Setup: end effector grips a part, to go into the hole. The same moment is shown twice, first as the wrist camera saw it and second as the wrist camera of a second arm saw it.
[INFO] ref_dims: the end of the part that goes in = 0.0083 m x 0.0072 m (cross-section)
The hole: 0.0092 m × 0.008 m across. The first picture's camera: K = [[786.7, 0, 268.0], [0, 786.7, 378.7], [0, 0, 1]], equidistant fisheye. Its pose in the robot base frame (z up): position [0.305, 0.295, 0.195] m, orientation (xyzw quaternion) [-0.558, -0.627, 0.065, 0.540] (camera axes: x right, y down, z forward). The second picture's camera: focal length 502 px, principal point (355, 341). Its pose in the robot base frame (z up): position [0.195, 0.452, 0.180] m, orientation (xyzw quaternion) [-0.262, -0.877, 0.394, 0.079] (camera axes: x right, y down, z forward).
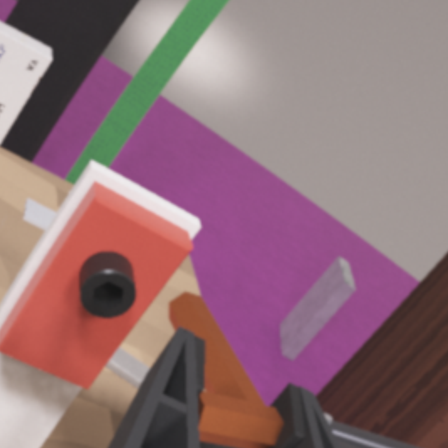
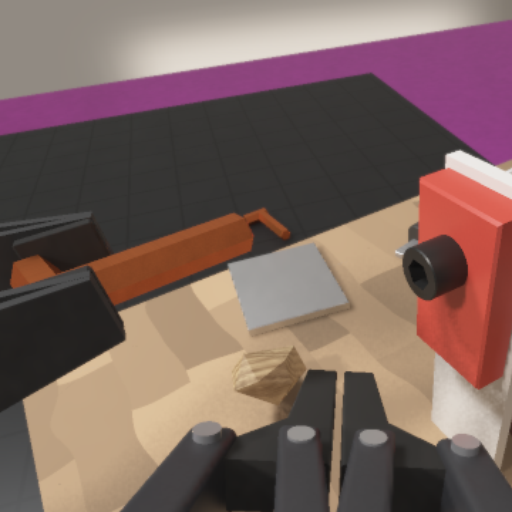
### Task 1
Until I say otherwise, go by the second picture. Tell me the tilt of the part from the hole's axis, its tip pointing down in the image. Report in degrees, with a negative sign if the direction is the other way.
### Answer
-2

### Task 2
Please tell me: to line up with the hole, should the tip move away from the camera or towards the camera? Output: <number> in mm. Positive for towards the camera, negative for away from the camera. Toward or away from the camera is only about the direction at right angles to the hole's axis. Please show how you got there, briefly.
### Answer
The second picture: tip at (244, 231), hole at (418, 274)
The first picture: tip at (184, 306), hole at (108, 295)
Let g be the gap along the axis, d the offset away from the second picture's camera, and s the offset downward in the second picture
s ≈ -24.4 mm
In the second picture it looks 29.2 mm out along the axis: 0.87 g + 0.49 d + 0.05 s = 29.2
In the first picture it looks 15.6 mm across the axis (right is positive): -1.0 d + 0.02 s = 15.6
Solving: g = 44.0 mm, d = -16.1 mm
Answer: -16.1

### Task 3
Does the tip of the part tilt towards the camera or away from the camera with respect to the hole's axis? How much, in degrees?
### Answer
Away, 11°
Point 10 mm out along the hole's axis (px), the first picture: (109, 316)
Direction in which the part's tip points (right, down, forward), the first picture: [-0.39, -0.63, 0.67]
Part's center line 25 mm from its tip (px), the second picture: (126, 275)
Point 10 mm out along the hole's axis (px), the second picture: (388, 288)
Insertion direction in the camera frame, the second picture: [0.85, -0.40, 0.35]
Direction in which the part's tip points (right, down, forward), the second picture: [0.75, -0.43, 0.51]
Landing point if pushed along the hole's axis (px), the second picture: (416, 171)
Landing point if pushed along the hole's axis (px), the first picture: (163, 210)

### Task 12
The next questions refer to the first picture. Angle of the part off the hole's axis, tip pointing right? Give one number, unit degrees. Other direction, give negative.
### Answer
-11

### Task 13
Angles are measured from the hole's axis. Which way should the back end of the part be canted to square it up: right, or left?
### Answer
It should be canted left.
